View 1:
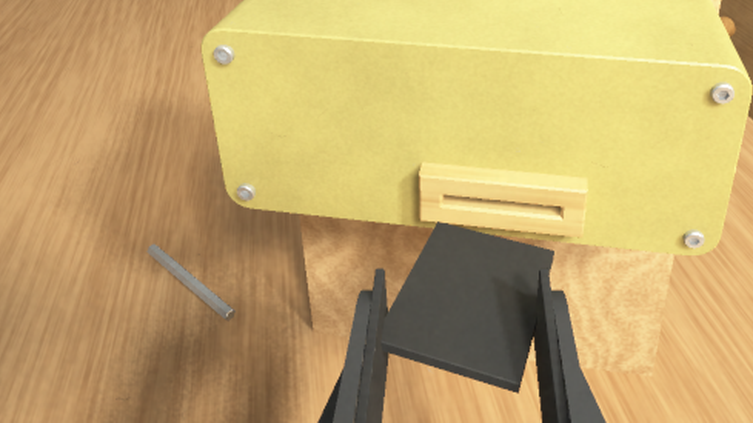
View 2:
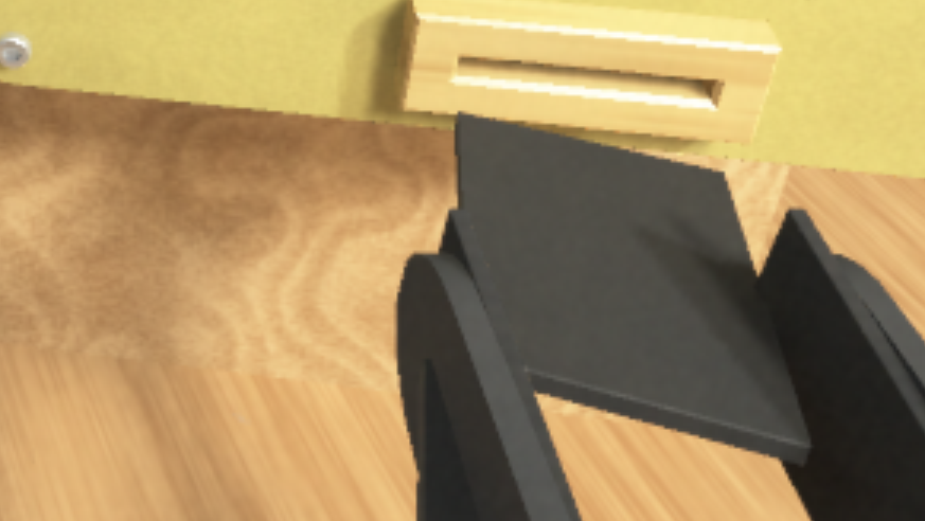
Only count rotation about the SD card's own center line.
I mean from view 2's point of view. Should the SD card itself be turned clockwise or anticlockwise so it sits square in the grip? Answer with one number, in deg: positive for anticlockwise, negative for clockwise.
4
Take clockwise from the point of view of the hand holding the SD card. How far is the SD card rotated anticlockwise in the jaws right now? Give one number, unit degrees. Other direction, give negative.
-4
